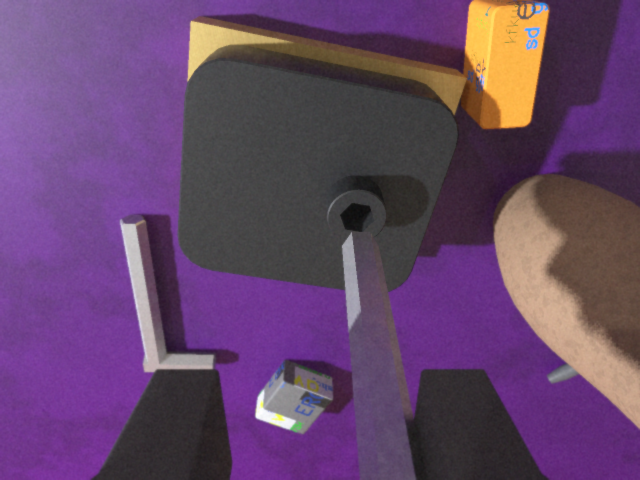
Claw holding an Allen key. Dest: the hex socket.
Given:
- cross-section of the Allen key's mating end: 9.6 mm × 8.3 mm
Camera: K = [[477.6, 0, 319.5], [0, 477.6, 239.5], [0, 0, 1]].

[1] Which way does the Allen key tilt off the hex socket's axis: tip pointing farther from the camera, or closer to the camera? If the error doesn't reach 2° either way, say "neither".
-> neither

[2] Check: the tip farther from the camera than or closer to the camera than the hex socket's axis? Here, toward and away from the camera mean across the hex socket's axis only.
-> Farther

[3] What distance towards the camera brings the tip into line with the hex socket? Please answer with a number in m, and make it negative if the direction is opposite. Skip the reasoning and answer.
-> 0.0010

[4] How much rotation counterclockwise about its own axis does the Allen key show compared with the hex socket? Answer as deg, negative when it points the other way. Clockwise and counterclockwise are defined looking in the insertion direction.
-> 11

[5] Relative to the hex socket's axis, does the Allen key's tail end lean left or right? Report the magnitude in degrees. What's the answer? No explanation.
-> 1° left

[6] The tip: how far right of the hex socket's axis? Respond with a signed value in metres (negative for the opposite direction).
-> -0.0005
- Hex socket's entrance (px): x=357, y=217
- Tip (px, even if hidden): x=360, y=244
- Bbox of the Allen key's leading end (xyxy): [345, 232, 374, 256]
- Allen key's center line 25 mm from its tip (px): x=368, y=303
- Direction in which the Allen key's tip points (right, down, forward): [0.00, -0.51, 0.86]
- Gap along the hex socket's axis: 0.0129 m
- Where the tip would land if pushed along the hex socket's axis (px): x=356, y=221
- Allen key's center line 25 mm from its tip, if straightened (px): x=370, y=304
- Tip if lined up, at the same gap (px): x=361, y=241
